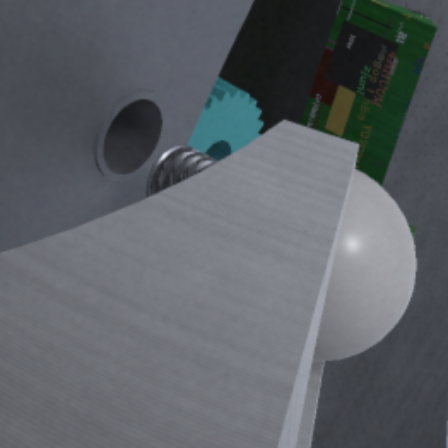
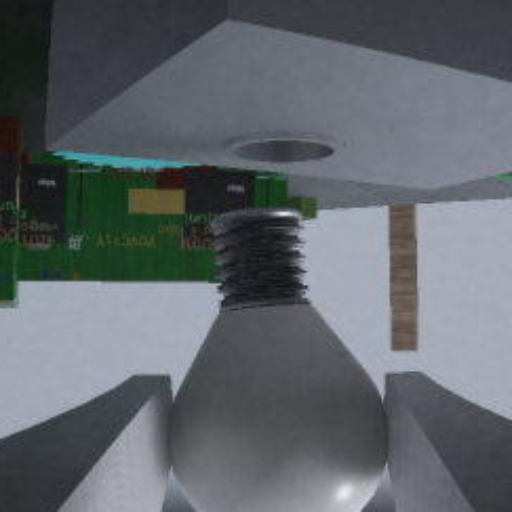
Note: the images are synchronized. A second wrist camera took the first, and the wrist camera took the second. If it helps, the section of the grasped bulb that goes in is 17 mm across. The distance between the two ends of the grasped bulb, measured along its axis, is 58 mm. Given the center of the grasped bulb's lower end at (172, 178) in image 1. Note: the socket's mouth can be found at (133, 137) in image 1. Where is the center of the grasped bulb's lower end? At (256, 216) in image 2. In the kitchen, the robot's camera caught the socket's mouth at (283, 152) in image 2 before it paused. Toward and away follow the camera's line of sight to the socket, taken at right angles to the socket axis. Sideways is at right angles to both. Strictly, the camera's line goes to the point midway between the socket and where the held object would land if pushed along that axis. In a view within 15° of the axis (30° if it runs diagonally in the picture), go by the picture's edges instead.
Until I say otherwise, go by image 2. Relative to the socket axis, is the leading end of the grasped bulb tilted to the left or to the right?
left
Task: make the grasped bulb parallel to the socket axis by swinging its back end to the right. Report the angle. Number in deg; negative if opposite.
-5.1
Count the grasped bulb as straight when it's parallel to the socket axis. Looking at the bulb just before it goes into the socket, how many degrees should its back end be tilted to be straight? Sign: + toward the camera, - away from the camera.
-2.9°
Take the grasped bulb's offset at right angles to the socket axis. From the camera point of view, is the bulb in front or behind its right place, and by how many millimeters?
Behind, 1.2 mm
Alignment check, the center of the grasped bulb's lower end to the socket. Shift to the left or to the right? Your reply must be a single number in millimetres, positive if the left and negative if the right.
-4.9
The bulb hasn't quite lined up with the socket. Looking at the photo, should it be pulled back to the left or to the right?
It should be pulled back to the right.
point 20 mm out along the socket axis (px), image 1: (197, 180)
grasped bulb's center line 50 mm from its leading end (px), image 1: (361, 283)
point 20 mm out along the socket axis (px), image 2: (284, 263)
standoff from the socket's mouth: 11.5 mm
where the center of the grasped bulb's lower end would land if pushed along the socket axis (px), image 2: (256, 153)
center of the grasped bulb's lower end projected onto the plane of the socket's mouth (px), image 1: (137, 154)
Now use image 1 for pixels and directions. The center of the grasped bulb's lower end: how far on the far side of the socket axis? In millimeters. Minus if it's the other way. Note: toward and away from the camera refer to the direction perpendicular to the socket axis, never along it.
4.3
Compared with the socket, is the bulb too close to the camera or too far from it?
Too far
